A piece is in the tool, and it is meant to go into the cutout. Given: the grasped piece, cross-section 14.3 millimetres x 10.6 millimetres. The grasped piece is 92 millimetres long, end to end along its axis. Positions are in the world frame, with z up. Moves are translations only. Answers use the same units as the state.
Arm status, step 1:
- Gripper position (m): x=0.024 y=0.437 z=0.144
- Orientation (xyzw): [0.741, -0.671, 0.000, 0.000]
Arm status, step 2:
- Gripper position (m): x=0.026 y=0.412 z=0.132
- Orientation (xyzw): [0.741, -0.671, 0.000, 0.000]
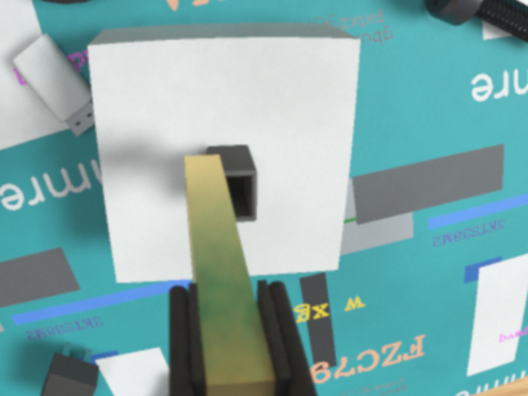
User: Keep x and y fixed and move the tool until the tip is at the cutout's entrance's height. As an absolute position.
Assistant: x=0.026 y=0.412 z=0.130
